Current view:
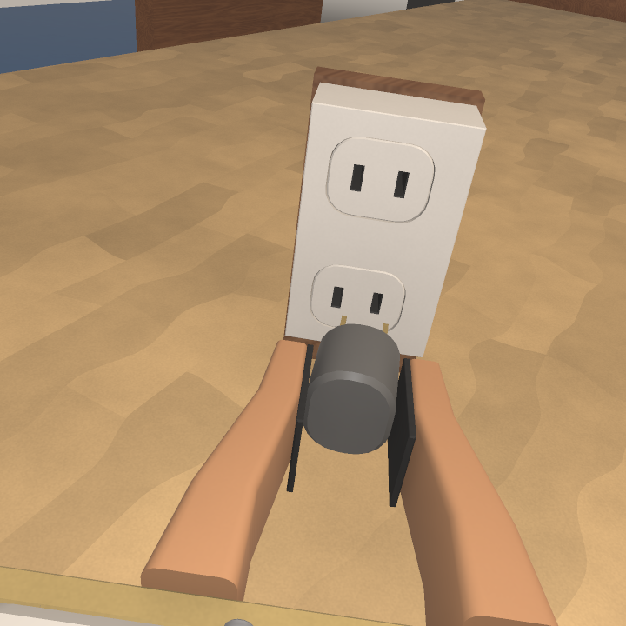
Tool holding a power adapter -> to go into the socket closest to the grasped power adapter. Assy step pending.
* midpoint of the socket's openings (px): (356, 300)
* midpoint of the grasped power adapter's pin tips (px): (363, 327)
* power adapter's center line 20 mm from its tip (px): (356, 367)
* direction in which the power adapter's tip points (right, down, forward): [0.17, -0.53, 0.83]
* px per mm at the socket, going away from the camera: 2.6
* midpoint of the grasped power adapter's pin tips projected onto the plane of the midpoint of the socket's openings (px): (365, 303)
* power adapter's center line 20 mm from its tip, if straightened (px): (361, 368)

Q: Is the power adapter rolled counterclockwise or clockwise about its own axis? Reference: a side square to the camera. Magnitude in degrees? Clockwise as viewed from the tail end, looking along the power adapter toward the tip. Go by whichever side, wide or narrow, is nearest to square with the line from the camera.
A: 1° clockwise

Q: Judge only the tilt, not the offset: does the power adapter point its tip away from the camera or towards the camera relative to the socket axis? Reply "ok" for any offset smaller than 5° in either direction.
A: ok

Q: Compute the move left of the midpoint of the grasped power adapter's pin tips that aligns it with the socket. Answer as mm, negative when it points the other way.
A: 3

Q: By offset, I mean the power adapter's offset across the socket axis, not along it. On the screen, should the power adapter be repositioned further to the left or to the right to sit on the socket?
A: It should be repositioned further to the left.

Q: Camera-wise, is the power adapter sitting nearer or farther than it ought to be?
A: farther

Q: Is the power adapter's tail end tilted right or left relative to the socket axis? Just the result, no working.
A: left

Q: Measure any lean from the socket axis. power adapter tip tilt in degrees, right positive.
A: 4
